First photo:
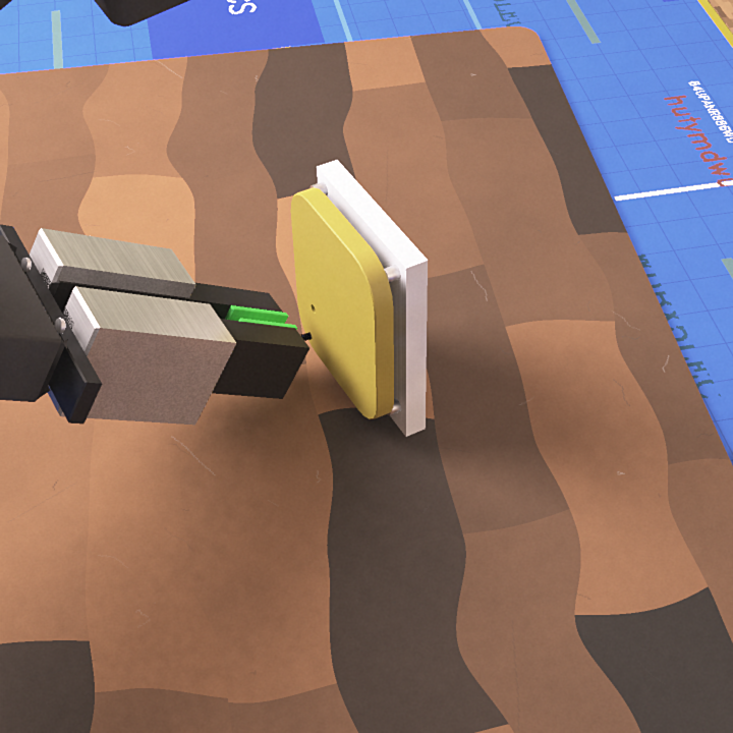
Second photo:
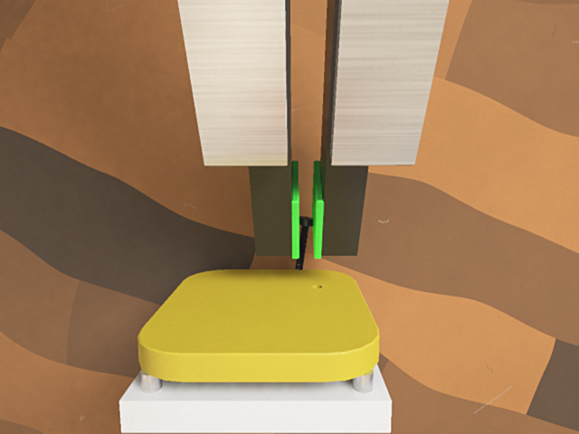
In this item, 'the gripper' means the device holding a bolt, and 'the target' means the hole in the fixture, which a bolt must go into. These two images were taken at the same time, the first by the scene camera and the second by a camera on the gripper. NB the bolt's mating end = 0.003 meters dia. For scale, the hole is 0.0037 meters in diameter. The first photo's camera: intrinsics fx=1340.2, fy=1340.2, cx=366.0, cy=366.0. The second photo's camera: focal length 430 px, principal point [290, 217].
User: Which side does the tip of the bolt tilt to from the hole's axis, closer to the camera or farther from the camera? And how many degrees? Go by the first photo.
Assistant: Unclear from this view: somewhere between 20° closer and 8° farther. I'd look again from closer, or from another side.
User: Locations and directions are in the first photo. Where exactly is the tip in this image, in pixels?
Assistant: [310, 335]
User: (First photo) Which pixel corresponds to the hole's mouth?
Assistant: [313, 309]
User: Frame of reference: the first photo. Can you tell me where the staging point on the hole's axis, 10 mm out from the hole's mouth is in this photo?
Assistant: [289, 318]
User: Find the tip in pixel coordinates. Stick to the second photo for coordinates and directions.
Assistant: [298, 269]
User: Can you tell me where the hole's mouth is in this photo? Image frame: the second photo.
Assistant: [316, 286]
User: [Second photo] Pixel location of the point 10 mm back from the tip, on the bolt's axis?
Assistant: [302, 242]
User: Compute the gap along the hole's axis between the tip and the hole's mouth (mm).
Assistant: 4.6
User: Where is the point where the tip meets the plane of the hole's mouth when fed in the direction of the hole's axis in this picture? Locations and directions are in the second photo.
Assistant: [298, 281]
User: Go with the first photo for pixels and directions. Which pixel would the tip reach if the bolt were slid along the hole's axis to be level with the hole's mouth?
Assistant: [321, 331]
